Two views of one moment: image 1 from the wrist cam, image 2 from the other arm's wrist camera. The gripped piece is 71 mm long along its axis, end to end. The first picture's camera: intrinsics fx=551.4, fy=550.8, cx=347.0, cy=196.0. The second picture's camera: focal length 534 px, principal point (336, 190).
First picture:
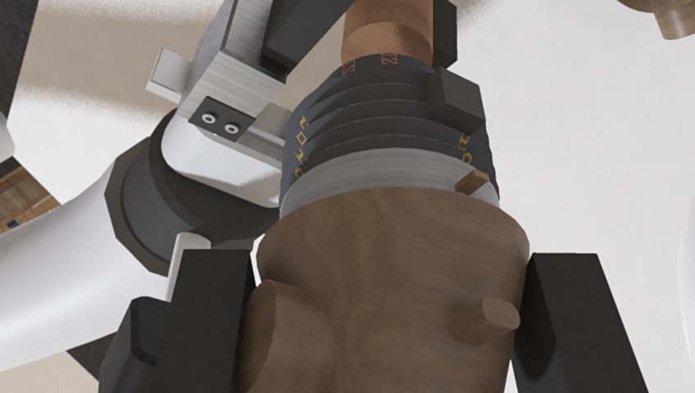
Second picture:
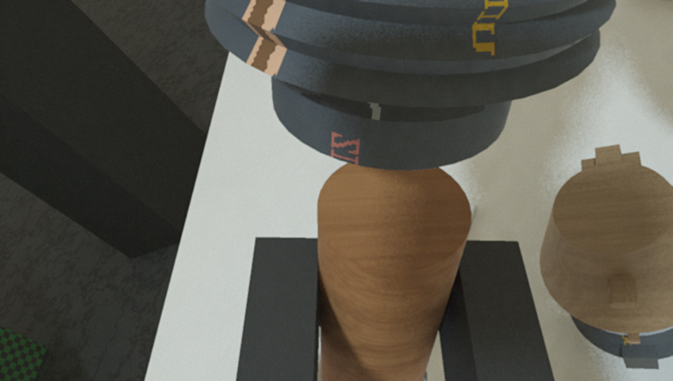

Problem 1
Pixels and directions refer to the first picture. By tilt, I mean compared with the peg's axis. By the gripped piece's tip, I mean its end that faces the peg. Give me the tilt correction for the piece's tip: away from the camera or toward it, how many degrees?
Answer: Toward the camera, 4°
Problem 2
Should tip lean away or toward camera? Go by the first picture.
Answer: toward
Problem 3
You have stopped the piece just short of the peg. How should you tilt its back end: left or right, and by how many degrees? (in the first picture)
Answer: Left, 5°
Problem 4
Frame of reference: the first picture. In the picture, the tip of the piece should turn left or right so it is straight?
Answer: right
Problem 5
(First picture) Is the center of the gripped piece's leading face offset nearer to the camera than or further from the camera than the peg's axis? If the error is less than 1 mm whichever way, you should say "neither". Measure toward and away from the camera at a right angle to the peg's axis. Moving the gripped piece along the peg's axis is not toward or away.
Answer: Nearer
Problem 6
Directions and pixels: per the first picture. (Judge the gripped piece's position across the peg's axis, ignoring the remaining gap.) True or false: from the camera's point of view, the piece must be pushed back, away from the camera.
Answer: True
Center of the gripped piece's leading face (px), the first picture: (382, 104)
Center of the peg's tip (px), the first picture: (386, 58)
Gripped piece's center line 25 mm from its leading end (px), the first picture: (387, 190)
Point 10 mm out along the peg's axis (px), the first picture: (384, 87)
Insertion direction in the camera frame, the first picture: [0.08, -0.85, 0.53]
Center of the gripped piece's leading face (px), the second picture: (388, 98)
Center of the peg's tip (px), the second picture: (393, 206)
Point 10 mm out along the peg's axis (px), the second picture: (400, 159)
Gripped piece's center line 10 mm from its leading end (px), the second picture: (396, 25)
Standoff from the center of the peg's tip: 18.3 mm
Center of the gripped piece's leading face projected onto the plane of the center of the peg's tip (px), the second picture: (378, 193)
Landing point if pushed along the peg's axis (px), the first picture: (386, 48)
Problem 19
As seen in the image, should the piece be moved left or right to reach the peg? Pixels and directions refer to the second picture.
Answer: Right
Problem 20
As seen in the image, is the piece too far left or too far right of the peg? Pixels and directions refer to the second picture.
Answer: Too far left
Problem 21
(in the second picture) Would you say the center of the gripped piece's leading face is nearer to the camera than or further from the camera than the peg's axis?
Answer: Further
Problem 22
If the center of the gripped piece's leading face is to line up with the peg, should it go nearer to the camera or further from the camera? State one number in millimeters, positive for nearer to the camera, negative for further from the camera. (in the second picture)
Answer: 2.4
